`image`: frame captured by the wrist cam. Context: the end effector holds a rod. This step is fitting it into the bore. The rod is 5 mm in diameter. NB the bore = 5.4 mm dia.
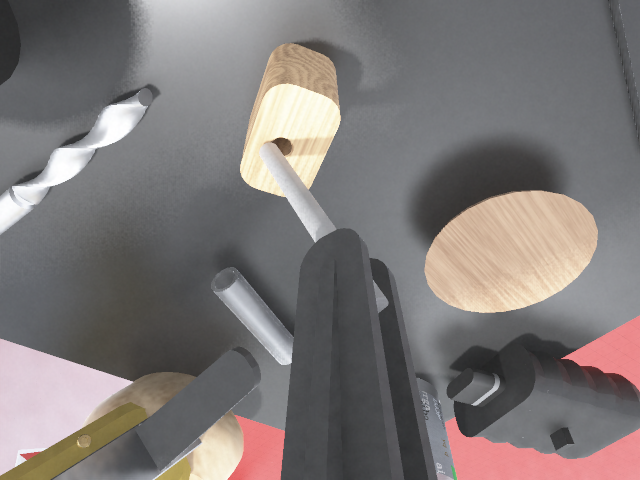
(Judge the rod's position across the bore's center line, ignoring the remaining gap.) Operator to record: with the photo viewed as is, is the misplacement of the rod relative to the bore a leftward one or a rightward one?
Leftward
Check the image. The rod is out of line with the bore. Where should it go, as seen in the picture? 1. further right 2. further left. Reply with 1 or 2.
1
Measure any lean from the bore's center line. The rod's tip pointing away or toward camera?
away
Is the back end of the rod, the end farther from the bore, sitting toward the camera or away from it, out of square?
Toward the camera
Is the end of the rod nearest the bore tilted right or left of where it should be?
left
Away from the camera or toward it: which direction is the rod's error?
Away from the camera.
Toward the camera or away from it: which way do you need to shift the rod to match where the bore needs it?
Toward
